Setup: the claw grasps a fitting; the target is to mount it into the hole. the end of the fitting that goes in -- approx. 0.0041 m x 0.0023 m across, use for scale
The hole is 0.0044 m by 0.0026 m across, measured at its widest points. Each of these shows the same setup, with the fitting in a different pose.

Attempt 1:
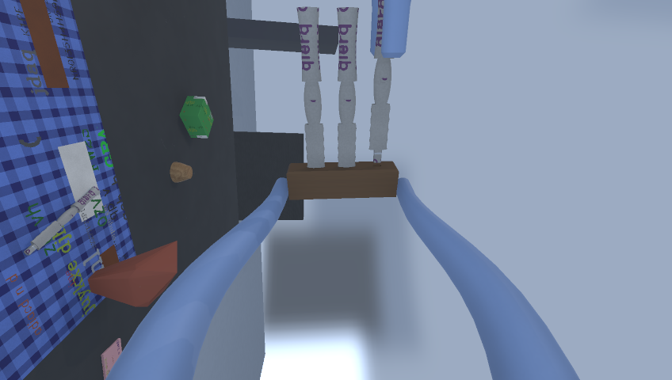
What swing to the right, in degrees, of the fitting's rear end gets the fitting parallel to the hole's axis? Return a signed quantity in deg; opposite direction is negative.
0
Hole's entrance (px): (376, 165)
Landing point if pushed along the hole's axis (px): (376, 165)
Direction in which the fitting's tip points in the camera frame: [0.00, 0.88, 0.48]

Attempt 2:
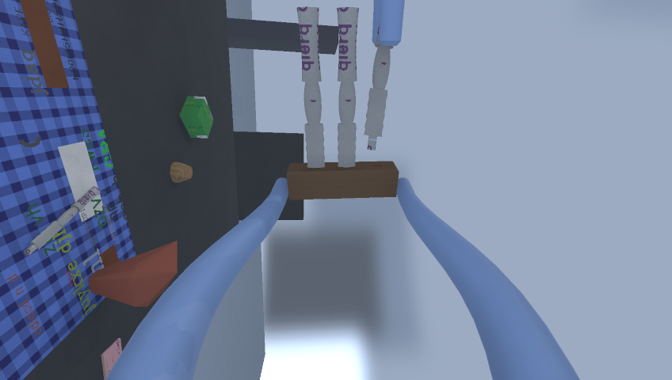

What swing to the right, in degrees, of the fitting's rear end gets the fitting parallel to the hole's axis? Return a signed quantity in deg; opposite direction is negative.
-4
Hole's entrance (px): (376, 165)
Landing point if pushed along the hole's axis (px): (370, 165)
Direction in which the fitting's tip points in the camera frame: [-0.10, 0.98, 0.19]

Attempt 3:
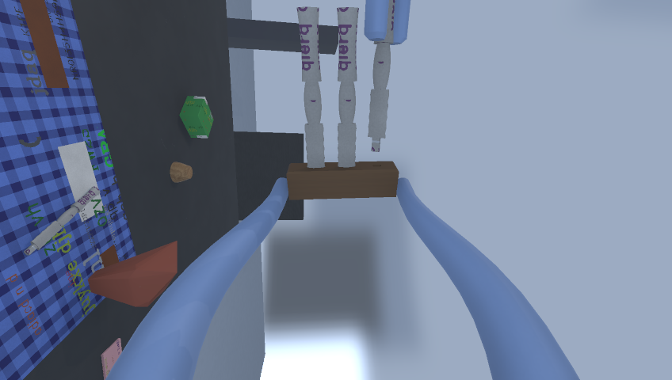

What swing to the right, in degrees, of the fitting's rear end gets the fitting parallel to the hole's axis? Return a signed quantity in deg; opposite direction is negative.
-1
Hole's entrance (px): (376, 165)
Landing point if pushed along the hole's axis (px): (374, 166)
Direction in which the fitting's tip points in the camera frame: [-0.03, 0.94, 0.33]

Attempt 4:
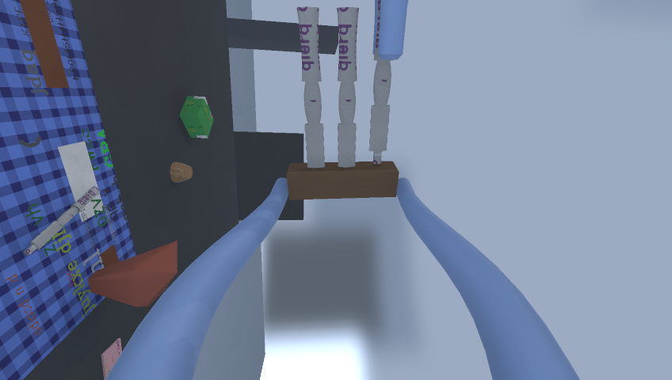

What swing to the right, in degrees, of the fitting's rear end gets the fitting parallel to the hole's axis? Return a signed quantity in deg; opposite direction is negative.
0
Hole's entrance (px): (376, 165)
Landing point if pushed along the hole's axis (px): (376, 165)
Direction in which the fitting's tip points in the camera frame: [0.00, 0.88, 0.48]

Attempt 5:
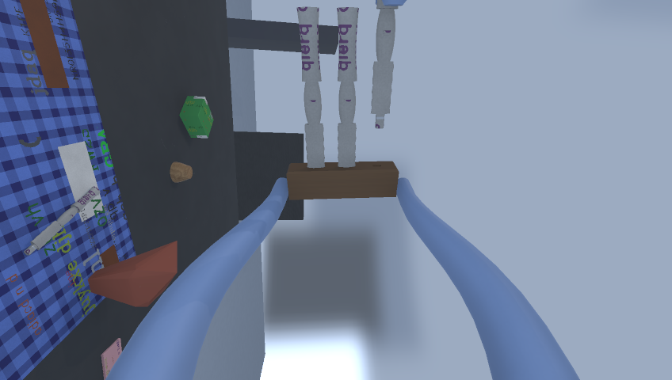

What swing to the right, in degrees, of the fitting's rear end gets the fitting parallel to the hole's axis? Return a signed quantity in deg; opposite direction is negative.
0
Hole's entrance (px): (376, 165)
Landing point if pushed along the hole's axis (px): (376, 165)
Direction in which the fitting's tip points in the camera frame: [0.00, 0.88, 0.48]

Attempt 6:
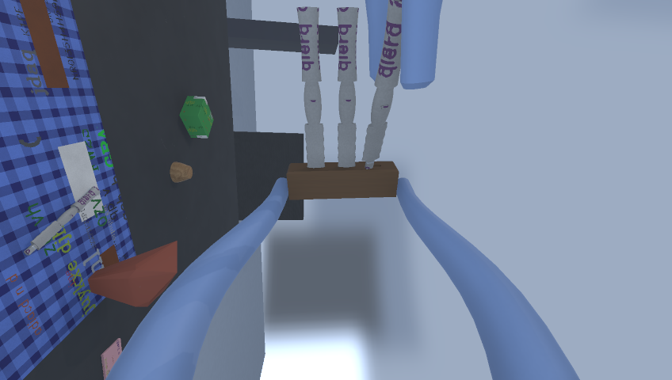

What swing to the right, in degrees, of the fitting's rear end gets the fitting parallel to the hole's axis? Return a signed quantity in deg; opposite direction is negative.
-6
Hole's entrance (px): (376, 165)
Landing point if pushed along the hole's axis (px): (368, 168)
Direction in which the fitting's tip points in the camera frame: [-0.05, 0.55, 0.84]

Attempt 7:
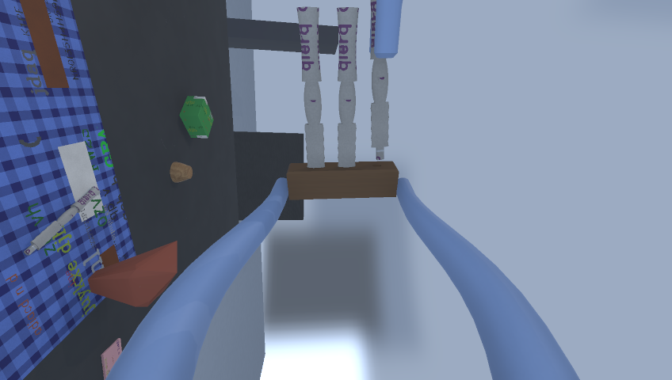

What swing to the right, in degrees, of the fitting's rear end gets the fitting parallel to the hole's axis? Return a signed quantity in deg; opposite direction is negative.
4
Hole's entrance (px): (376, 165)
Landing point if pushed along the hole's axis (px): (379, 162)
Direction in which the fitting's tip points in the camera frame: [0.06, 0.89, 0.46]

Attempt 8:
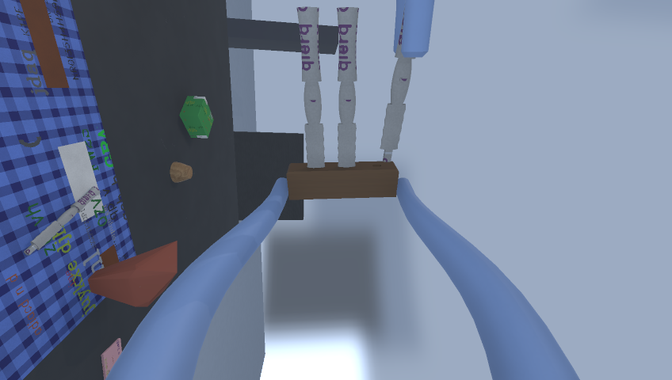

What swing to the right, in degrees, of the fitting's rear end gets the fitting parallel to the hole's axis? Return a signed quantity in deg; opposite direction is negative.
-5
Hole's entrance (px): (376, 165)
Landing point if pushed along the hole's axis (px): (386, 166)
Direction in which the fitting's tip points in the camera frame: [-0.06, 0.82, 0.57]
